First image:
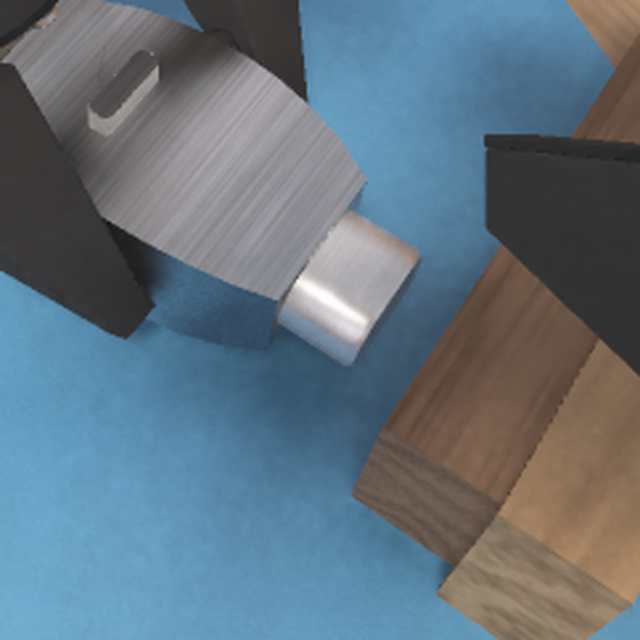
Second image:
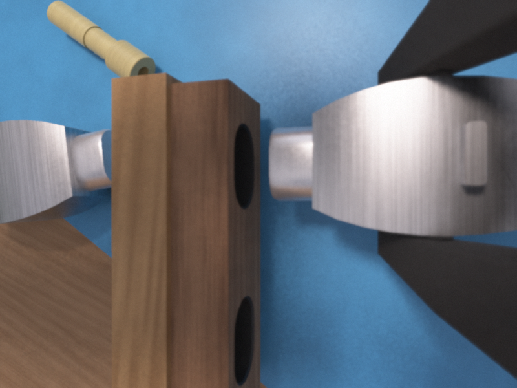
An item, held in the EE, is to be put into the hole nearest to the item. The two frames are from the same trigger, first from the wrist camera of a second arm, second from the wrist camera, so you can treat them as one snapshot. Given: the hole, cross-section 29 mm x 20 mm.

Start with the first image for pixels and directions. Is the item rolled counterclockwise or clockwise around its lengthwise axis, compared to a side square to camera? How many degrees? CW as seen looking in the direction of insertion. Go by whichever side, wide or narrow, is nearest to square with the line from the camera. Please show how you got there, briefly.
Across its tip, its midline runs from (353, 361) to (421, 262)
Square to the camera, that would run from (352, 368) to (423, 254)
So it's rolled about 27° counterclockwise
Answer: Counterclockwise, 27°
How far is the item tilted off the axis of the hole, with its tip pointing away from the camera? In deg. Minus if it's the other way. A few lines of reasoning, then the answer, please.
Tip at (388, 311)
50 mm back along its center line: (157, 166)
If it were straight, that would be at (158, 166)
The difference has a component of 0.1 px closer to the camera
At about 1.46 px/mm, that's 0.1 / 1.46 = 0.1 mm
Its tail end leans asin(0.1 / 50) = 0° that way
Answer: 0
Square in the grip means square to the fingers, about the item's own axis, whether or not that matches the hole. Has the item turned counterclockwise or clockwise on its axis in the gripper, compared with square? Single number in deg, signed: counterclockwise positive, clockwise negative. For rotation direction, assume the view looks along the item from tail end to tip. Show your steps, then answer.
Across its tip, its midline runs from (353, 361) to (421, 262)
Square in the fingers, that would run from (353, 362) to (421, 262)
So it's rolled about 0°
Answer: 0
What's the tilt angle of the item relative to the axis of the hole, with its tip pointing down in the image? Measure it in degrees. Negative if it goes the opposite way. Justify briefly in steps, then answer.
Tip at (388, 311)
50 mm back along its center line: (157, 166)
If it were straight, that would be at (158, 166)
The difference has a component of 0.5 px down in the image
At about 5.23 px/mm, that's 0.5 / 5.23 = 0.1 mm
Its tail end leans asin(0.1 / 50) = 0° that way
Answer: 0
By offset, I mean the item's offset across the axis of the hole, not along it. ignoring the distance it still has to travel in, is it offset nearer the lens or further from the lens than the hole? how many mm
further from the lens, 1.2 mm
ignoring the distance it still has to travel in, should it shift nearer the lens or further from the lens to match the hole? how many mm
nearer the lens, 1.2 mm
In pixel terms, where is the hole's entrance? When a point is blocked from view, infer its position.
(445, 338)
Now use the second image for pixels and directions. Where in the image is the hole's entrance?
(244, 166)
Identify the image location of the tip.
(275, 164)
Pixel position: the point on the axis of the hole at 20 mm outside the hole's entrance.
(300, 165)
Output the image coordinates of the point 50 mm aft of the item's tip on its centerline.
(428, 160)
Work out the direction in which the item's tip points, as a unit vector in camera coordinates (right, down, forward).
[-0.96, 0.00, 0.27]
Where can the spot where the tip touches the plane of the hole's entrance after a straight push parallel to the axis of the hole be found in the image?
(246, 165)
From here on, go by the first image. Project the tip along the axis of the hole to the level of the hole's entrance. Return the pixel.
(442, 345)
